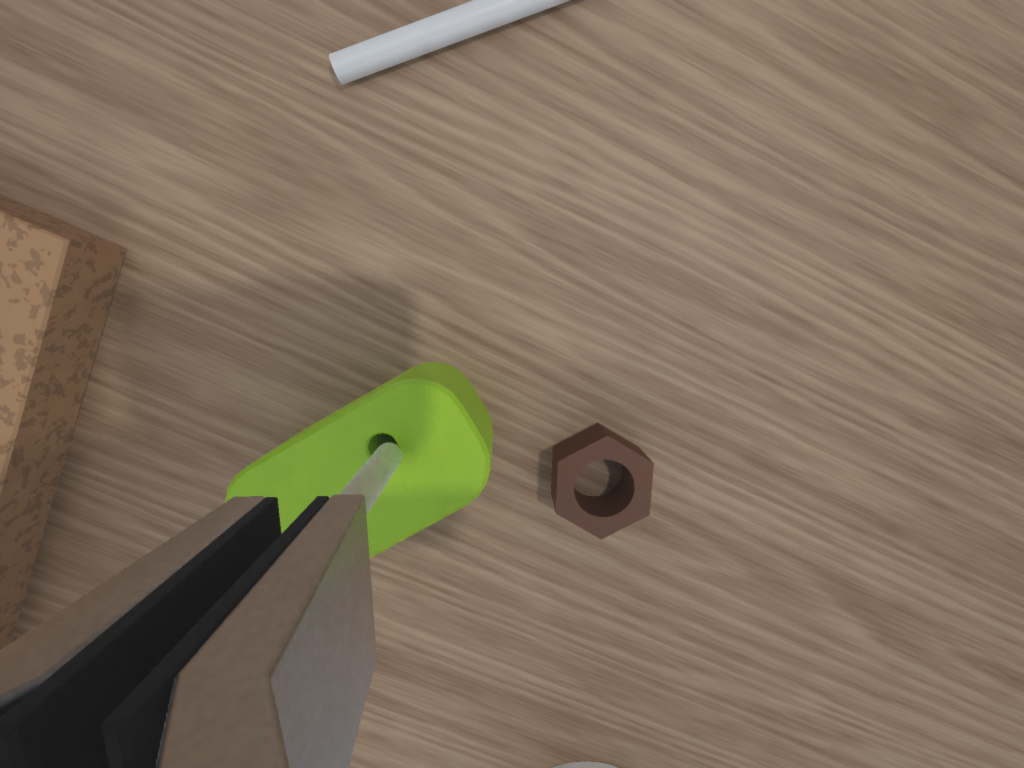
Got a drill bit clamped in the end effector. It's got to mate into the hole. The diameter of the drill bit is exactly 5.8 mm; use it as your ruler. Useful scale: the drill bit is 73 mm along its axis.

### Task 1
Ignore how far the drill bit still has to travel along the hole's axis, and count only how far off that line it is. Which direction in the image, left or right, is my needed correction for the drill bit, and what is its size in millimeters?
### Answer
Left, 2.6 mm
